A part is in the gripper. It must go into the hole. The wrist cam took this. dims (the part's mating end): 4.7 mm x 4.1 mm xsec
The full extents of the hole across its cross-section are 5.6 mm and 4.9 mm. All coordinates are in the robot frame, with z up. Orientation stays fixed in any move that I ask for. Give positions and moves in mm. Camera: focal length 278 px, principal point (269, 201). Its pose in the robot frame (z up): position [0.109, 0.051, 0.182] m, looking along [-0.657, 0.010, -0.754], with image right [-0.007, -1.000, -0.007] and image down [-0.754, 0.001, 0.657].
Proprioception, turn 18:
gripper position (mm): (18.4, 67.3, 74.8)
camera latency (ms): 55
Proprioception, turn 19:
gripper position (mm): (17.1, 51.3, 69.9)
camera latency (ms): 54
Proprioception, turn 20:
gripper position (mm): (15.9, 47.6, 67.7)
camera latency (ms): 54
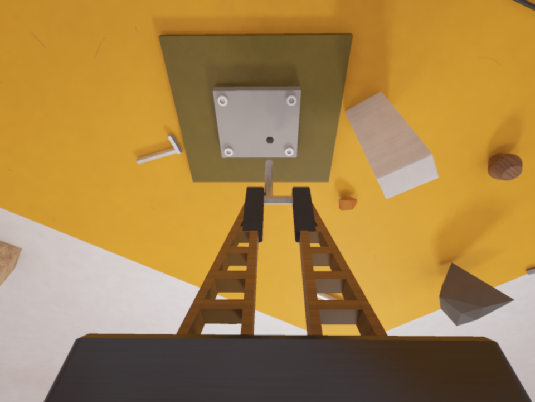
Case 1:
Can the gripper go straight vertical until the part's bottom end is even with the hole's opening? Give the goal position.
(15.9, 47.6, 40.4)
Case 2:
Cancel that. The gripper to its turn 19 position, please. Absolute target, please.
(17.1, 51.3, 69.9)
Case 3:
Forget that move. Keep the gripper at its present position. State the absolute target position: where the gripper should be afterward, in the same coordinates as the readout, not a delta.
(15.9, 47.6, 67.7)
